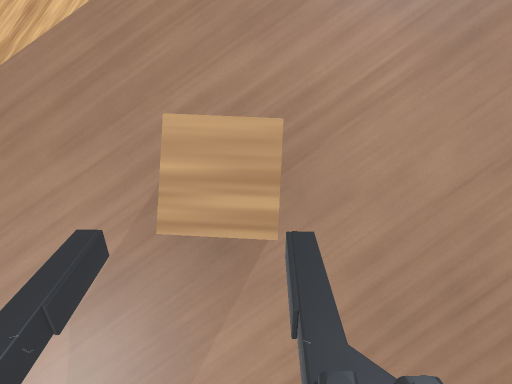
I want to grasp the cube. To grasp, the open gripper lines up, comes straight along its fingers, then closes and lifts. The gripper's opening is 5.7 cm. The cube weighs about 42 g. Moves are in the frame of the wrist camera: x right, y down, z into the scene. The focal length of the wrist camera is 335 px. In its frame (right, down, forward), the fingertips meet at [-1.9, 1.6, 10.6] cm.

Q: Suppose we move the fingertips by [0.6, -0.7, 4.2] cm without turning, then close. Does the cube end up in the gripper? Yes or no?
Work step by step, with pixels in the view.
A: Open fingertips: [162, 213] and [291, 214]
Their height above the table: 0.7 cm
Way in: clear.
The fingers overlap it by 2.3 cm from their tips.
Width at the pads: 4.1 cm
Once gripped, the pads press on it head-on.
Weight: about 42 g
Center of mass: [226, 179]
The pads can hold that.
Answer: Yes

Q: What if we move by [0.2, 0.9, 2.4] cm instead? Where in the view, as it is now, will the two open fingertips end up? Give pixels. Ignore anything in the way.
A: [139, 255] and [286, 257]

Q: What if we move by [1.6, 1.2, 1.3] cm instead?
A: [168, 271] and [329, 273]

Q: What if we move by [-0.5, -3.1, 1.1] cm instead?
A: [106, 149] and [269, 149]

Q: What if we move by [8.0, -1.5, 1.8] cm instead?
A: [343, 195] and [499, 196]
